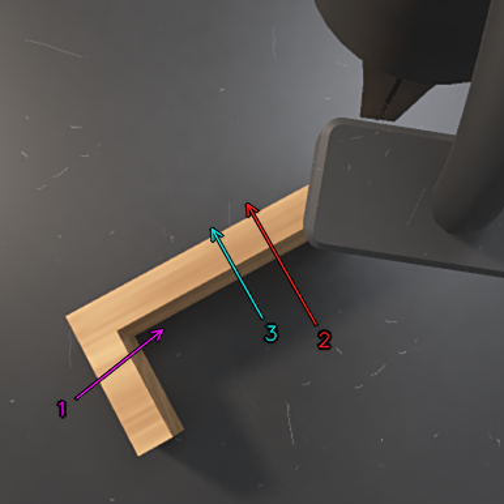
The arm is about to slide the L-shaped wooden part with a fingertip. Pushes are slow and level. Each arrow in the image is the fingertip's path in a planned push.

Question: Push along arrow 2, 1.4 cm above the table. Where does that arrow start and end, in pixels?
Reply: From [315, 324] to [247, 204]

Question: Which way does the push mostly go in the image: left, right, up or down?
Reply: up

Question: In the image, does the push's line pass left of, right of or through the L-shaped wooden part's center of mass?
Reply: Right of it

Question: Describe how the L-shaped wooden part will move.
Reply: It slides, and turns counterclockwise by about 25° (seen from above).
